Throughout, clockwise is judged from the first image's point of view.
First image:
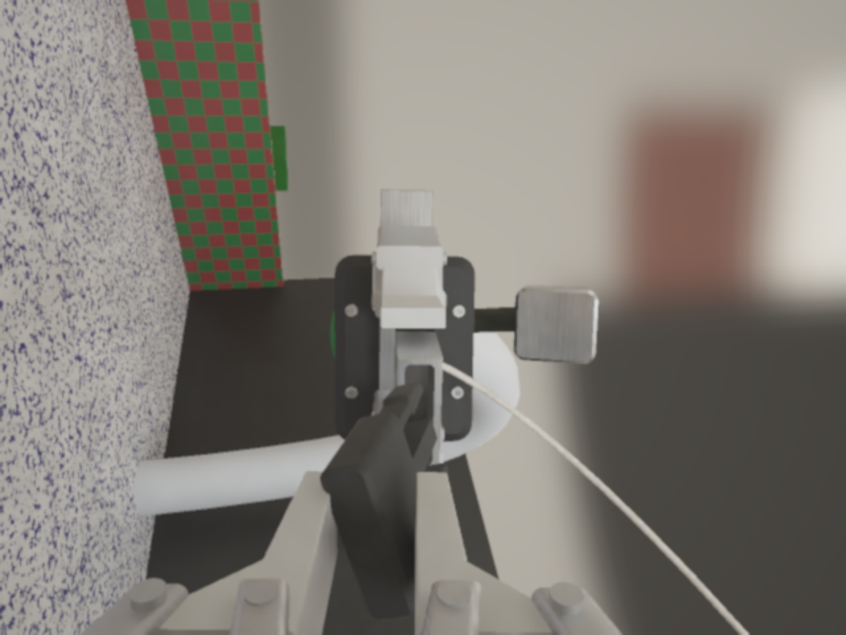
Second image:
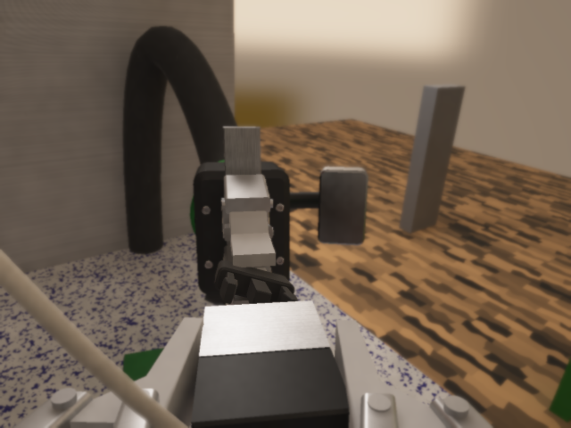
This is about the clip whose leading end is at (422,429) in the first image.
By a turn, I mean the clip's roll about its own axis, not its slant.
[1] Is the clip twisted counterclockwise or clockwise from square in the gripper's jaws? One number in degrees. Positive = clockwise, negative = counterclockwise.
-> -18
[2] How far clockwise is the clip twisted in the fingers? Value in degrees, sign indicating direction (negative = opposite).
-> -18
